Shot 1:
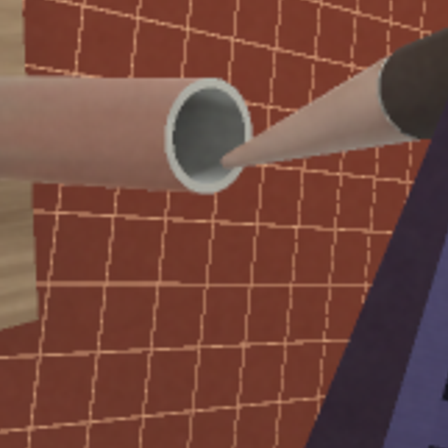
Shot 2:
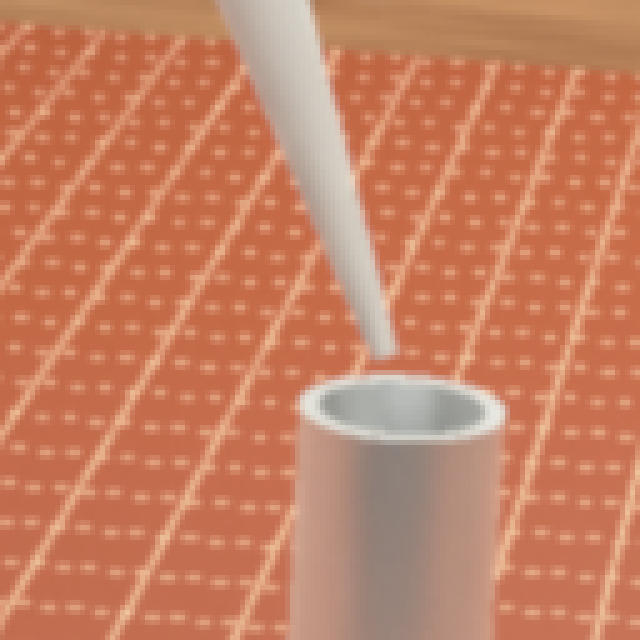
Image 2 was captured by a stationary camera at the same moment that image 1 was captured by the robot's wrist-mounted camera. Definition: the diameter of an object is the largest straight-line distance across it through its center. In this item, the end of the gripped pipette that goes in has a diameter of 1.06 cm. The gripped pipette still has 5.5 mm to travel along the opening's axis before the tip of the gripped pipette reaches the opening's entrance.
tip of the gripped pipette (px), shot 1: (228, 161)
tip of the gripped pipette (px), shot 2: (384, 356)

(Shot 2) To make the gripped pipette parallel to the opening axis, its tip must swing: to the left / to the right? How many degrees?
left, 22 degrees

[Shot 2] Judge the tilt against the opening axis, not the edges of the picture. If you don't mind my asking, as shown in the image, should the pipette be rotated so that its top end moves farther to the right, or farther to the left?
Its top end should move 22° farther to the right.
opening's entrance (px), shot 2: (402, 407)
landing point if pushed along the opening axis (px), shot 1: (200, 160)
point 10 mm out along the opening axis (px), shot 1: (260, 137)
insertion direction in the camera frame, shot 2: [-0.05, 0.96, 0.27]
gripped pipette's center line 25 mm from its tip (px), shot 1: (305, 133)

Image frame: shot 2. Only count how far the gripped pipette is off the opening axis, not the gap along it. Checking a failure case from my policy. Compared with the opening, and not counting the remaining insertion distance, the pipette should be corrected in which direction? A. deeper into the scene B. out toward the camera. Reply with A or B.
A

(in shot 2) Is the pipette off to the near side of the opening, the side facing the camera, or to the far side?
near
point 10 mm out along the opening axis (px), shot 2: (408, 291)
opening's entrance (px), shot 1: (210, 135)
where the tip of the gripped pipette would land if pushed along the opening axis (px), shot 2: (381, 420)
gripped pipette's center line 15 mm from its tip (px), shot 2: (325, 181)

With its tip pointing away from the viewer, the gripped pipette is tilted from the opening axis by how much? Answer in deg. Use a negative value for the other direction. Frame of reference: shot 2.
-12

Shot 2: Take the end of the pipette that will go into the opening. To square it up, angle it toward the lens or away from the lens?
Away from the lens

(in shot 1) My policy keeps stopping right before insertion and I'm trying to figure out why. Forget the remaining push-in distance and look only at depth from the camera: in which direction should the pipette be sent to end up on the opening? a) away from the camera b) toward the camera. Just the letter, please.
a

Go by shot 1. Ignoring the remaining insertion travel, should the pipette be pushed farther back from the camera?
Yes.
